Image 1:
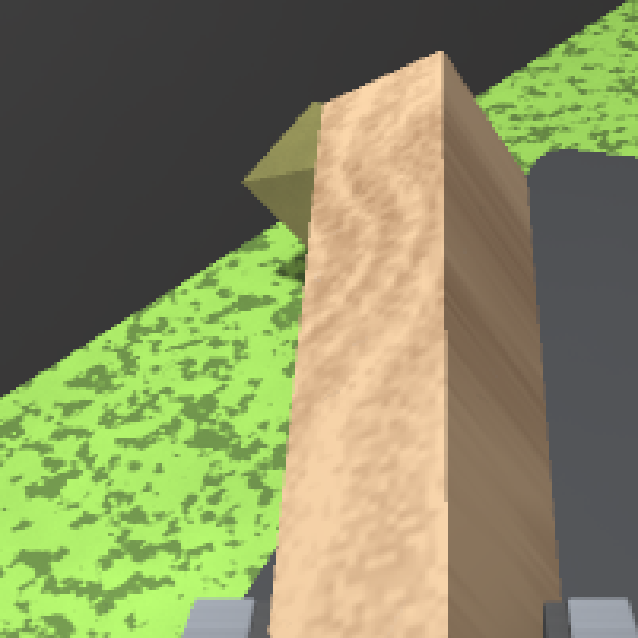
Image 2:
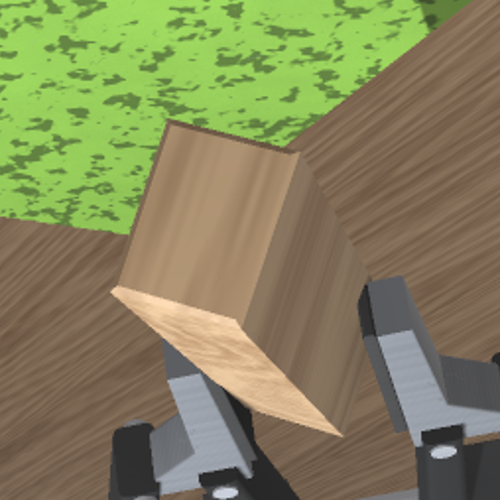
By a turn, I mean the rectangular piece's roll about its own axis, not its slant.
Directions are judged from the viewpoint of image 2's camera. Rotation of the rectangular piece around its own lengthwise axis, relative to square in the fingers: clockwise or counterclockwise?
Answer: Clockwise

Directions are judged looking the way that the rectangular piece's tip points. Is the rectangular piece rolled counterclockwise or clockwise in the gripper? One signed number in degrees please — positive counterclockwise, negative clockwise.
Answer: 28

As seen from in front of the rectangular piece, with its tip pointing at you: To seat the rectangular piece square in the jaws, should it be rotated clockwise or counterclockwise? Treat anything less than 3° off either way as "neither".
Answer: Counterclockwise

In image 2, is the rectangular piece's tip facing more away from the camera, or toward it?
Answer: Toward
